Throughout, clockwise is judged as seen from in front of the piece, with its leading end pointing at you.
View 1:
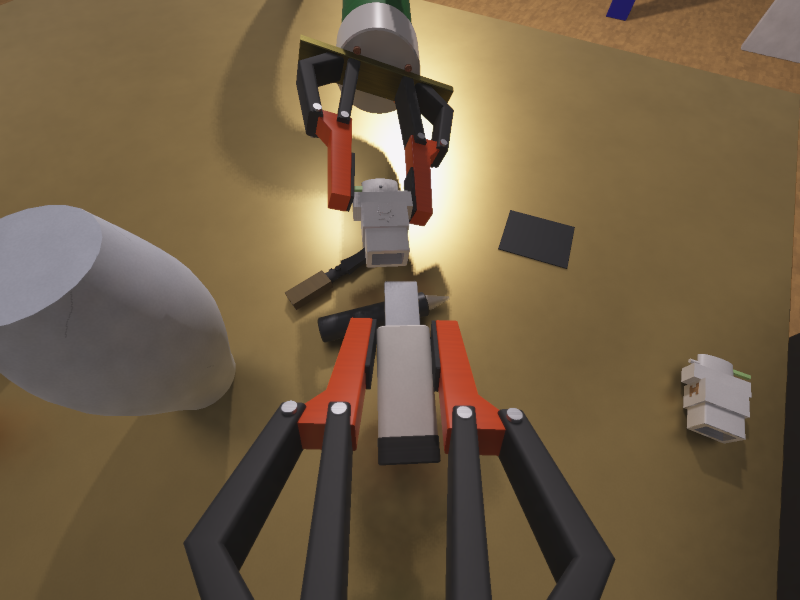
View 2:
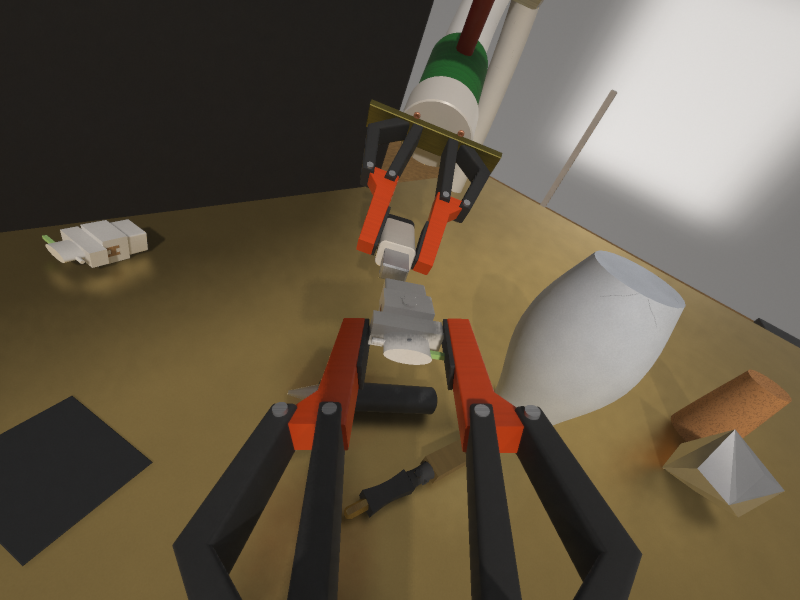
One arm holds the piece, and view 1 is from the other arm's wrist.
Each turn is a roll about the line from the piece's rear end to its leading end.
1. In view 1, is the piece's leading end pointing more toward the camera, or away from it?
toward
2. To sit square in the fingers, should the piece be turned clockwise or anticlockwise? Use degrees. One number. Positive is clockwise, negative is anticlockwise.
14
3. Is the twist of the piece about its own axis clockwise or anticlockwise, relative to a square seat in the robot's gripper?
anticlockwise
